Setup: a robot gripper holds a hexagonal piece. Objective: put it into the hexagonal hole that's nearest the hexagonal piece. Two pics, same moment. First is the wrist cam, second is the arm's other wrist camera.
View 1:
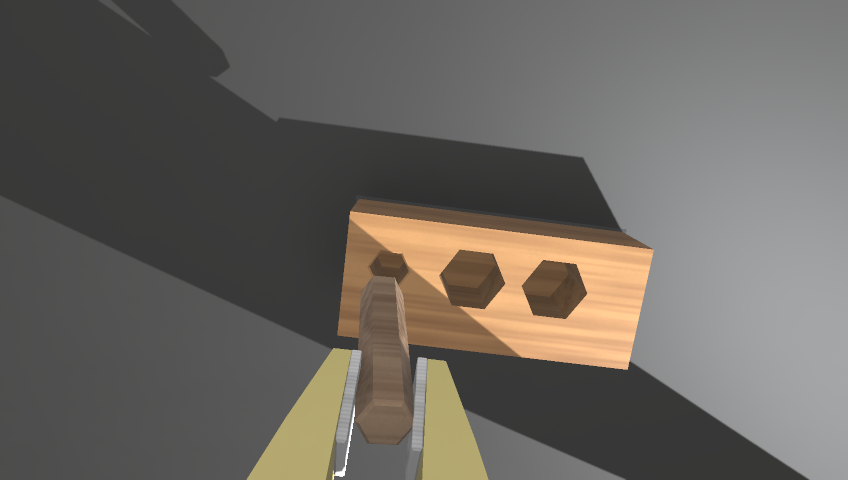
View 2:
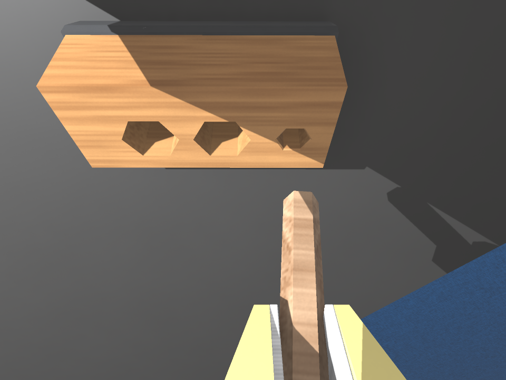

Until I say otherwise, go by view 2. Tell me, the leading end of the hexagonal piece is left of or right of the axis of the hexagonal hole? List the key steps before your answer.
Leading end at (300, 199), hexagonal hole at (293, 139)
Gap along the axis ≈ 31.6 mm
Pushed straight in, it lands at (295, 140)
Its miss has a component of 1.5 px right
Scale that way ≈ 2.2 px/mm
Offset = 1.5 / 2.2 = 0.7 mm
Answer: Right

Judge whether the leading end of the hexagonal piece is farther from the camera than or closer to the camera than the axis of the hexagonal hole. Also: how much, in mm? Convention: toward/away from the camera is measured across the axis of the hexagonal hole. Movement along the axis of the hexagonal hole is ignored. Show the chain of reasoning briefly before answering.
View 2: leading end at (300, 199), hexagonal hole at (293, 139)
View 1: leading end at (382, 291), hexagonal hole at (389, 269)
Let g be the gap along the axis, d the offset away from view 2's camera, and s the offset to the right in view 2
s ≈ 0.7 mm
In view 2 it looks 24.0 mm out along the axis: 0.74 g + 0.67 d = 24.0
In view 1 it looks 7.8 mm out along the axis: 0.26 g - 0.94 d + 0.23 s = 7.8
Solving: g = 31.8 mm, d = 0.7 mm
Answer: 0.7 mm farther

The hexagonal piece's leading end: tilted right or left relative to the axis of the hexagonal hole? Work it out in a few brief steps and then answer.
Leading end at (300, 199)
50 mm back along its center line: (302, 326)
If it were straight, that would be at (313, 333)
The difference has a component of 10.5 px left
At about 3.26 px/mm, that's 10.5 / 3.26 = 3.2 mm
Its rear end leans asin(3.2 / 50) = 4° that way, so its leading end points right
Answer: Right

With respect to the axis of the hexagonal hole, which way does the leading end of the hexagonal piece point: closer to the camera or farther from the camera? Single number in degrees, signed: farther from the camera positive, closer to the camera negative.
9

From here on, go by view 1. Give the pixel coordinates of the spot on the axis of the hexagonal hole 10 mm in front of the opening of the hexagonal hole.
(387, 276)

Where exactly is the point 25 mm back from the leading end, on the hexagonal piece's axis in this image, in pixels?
(383, 328)

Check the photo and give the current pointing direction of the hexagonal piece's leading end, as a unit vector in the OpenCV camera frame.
[-0.08, -0.35, 0.93]

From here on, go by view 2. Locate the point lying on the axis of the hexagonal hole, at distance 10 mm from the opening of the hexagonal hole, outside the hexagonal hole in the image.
(295, 156)

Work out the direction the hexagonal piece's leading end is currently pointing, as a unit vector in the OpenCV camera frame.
[0.09, -0.75, 0.66]

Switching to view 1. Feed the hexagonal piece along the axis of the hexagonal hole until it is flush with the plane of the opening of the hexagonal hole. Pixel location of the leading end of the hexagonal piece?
(387, 267)

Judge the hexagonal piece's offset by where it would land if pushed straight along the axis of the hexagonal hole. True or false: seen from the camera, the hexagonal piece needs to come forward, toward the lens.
False

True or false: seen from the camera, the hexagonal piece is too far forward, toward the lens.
True

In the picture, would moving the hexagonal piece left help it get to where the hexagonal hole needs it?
No

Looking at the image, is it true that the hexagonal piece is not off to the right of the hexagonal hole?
Yes
